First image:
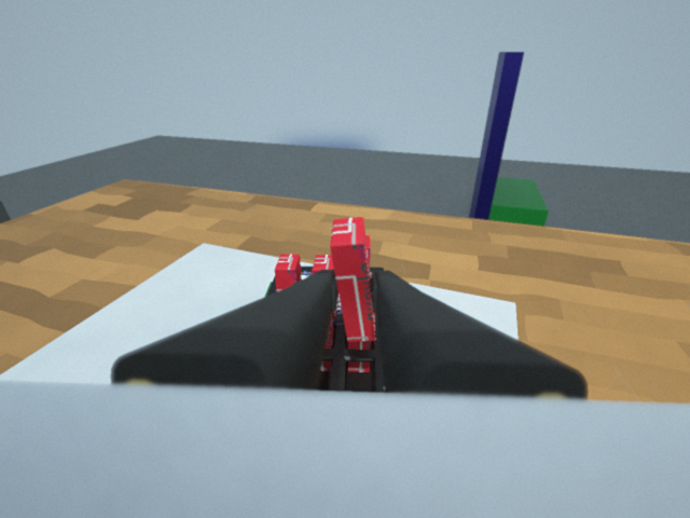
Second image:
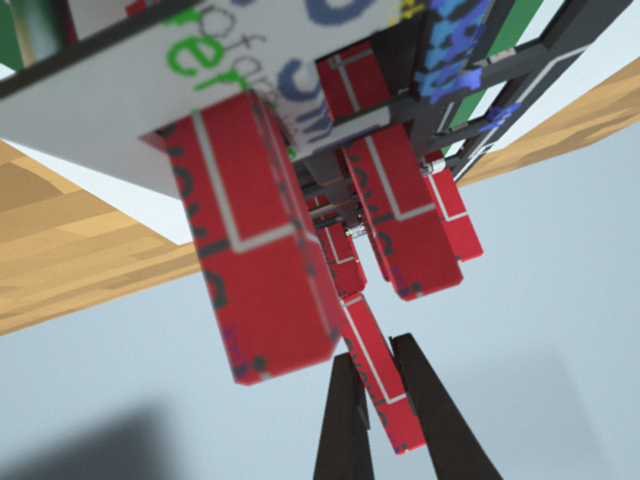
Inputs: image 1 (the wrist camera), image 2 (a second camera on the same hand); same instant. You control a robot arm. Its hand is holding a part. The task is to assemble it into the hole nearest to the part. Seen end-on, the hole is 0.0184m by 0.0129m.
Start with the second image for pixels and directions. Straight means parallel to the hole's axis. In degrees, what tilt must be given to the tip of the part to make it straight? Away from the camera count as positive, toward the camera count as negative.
-8°
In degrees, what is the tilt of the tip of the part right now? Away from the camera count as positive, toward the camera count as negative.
+8°
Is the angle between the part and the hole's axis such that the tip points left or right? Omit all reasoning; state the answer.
Left
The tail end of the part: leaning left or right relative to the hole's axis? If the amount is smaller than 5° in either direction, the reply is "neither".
Right
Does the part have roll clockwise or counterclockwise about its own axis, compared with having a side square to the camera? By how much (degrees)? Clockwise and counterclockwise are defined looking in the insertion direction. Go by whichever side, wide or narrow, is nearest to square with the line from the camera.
6° counterclockwise
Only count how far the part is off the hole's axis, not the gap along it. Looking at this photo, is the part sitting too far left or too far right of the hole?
It's sitting too far left.
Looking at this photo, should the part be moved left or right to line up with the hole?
It should be moved right.
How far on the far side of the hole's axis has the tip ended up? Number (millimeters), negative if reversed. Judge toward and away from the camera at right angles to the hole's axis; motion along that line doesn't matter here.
-1.0
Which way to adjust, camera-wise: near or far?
Far.
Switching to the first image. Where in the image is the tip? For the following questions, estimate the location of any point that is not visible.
(361, 326)
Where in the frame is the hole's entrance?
(359, 373)
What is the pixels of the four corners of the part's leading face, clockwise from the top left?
(351, 314), (372, 313), (373, 340), (350, 341)
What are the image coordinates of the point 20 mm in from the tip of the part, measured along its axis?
(356, 291)
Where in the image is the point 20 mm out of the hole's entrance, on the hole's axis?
(359, 340)
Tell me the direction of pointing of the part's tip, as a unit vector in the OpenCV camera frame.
[0.13, 0.80, 0.59]
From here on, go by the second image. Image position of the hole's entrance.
(321, 221)
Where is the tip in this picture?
(345, 297)
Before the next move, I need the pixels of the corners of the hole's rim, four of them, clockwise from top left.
(299, 224), (335, 211), (340, 219), (310, 230)
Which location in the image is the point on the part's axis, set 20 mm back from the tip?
(371, 351)
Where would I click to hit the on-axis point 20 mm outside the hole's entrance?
(339, 273)
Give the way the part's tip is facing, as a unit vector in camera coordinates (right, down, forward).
[-0.41, -0.87, 0.27]
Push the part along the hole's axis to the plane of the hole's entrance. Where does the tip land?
(319, 222)
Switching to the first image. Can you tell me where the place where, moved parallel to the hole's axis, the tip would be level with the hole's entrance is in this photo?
(360, 375)
